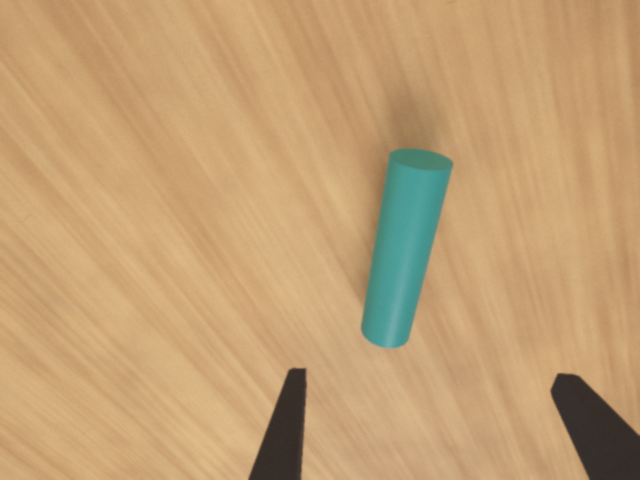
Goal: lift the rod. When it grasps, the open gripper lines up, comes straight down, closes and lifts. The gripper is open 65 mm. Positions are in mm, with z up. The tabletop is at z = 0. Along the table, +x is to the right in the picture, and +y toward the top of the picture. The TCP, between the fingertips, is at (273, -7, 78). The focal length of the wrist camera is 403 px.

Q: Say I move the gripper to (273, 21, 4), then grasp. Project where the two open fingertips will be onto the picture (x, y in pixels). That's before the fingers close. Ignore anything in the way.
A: (316, 173) and (485, 174)

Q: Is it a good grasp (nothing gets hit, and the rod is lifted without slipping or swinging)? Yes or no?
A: Yes

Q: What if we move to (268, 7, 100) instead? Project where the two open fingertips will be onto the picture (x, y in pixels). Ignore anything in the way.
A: (274, 412) and (602, 420)

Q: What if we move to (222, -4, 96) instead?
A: (78, 427) and (365, 434)

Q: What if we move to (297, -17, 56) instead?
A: (384, 344) and (589, 348)
